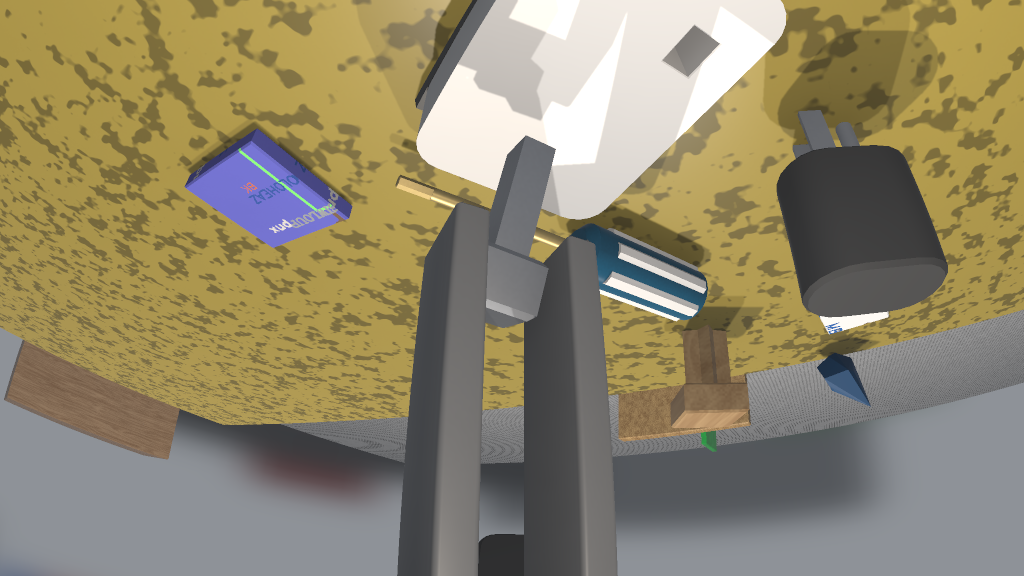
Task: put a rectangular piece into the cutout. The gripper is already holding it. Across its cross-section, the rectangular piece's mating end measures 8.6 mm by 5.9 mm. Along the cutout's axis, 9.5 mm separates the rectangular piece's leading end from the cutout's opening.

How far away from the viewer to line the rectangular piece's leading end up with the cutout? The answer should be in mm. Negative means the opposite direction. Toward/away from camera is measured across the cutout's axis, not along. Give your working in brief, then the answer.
Tip at [530, 151], cutout at [691, 52]
Gap along the axis ≈ 9.5 mm
Pushed straight in, it lands at [530, 119]
Its miss has a component of 35.0 px away from the viewer
Scale that way ≈ 4.39 px/mm
Offset = 35.0 / 4.39 = 8.0 mm
Final answer: -8.0

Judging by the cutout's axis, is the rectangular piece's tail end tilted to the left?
yes

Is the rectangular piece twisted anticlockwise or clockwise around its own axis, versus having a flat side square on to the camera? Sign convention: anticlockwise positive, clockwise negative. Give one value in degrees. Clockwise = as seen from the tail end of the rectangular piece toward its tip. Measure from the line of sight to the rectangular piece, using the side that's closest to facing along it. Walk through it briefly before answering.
Across its tip, its midline runs from [516, 145] to [545, 158]
Square to the camera, that would run from [514, 147] to [546, 156]
So it's rolled about 17° clockwise
Final answer: -17

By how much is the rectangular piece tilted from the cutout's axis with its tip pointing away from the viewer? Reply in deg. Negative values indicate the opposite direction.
-12

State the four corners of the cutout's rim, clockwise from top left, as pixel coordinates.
[694, 25], [720, 44], [688, 77], [662, 61]

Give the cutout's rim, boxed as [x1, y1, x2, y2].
[662, 25, 720, 77]

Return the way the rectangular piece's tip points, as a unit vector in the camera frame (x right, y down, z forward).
[0.24, -0.93, 0.29]

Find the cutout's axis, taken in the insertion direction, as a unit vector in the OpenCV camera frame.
[0.01, -0.82, 0.57]

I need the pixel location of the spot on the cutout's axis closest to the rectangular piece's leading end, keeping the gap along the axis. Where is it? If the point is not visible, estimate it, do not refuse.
[705, 81]
